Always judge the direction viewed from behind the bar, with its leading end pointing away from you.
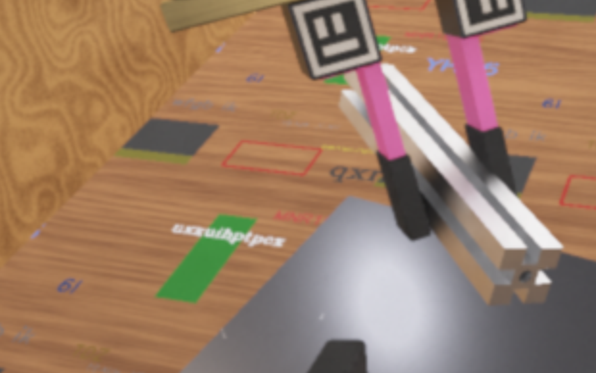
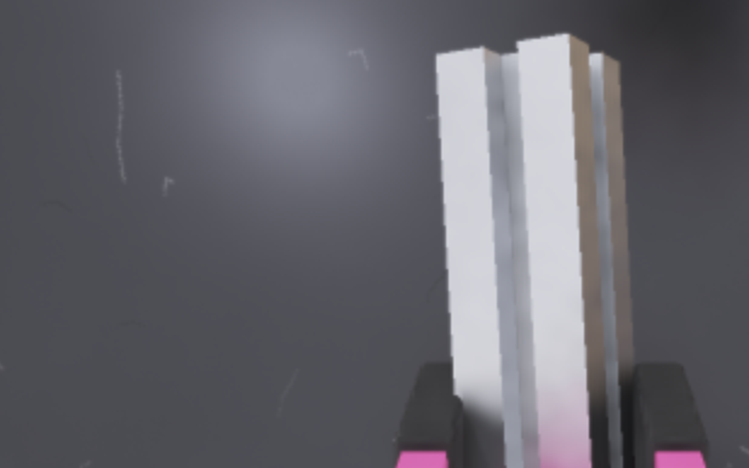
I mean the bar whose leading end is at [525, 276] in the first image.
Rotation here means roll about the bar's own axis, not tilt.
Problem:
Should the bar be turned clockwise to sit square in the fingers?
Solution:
Yes
